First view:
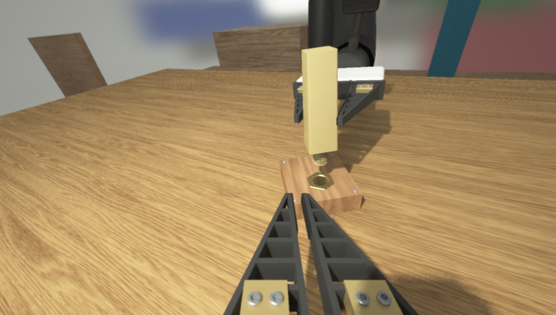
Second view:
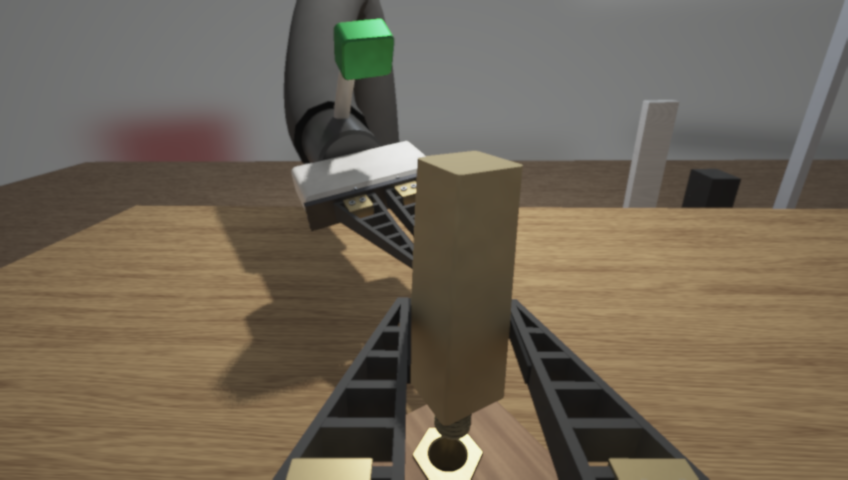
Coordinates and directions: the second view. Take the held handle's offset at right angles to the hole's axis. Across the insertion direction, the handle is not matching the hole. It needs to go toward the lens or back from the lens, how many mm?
Back from the lens, 4 mm.
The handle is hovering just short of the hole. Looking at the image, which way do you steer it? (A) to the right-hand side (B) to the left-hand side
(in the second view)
B
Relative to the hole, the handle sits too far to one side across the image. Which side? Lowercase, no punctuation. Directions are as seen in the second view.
right
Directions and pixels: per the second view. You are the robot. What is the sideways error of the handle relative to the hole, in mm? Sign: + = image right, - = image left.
+2 mm
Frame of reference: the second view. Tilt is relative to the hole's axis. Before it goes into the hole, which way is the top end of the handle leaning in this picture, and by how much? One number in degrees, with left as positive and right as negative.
-2°
